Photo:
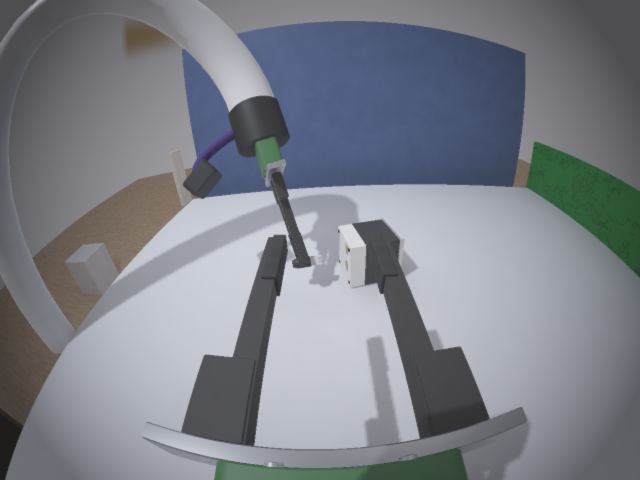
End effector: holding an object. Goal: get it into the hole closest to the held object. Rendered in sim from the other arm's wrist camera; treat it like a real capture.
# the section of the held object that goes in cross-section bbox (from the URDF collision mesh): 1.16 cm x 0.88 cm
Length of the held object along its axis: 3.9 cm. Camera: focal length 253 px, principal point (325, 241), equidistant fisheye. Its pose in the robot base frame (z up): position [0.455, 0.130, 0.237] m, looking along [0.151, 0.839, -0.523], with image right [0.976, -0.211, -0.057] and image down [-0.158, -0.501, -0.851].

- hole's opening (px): (346, 249)
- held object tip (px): (321, 259)
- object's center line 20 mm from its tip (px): (306, 261)
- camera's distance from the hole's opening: 33.0 cm
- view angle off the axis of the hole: 77°
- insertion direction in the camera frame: [0.98, -0.16, 0.15]
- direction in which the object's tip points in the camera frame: [0.98, -0.17, 0.05]
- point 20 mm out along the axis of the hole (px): (331, 251)

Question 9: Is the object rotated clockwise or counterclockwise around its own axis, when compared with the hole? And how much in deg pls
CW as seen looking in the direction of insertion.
Hard to tell from this view: somewhere between 12° clockwise and 40° counterclockwise. I'd look again from closer, or from another side.

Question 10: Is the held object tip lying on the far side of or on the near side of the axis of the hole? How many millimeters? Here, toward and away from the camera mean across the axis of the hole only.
Can't tell exactly from this view: probably between 1 mm to the far side and 25 mm to the far side. I'd look again from closer, or from another side.

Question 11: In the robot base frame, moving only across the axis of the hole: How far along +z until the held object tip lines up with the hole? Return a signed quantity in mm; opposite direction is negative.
9

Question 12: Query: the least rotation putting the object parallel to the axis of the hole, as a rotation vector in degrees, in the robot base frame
[0, 3, 4]

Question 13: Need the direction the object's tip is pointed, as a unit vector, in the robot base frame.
[1.00, -0.08, 0.06]
